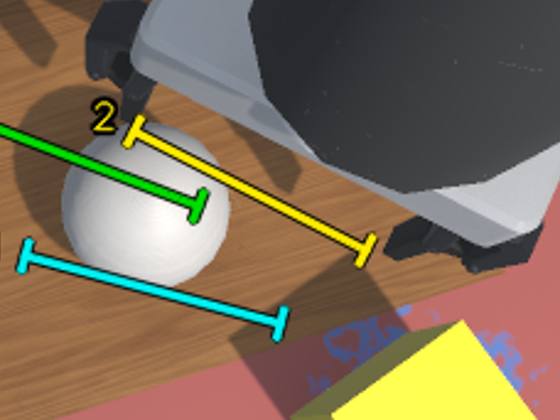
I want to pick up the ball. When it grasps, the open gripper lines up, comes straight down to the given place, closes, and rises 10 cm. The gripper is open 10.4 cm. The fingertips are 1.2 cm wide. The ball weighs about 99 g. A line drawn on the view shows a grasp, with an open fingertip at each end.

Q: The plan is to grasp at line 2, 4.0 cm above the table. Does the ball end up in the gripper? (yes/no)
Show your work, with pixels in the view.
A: Open fingertips: (133, 131) and (365, 250)
Way in: a finger hits the ball at (130, 134).
Answer: no
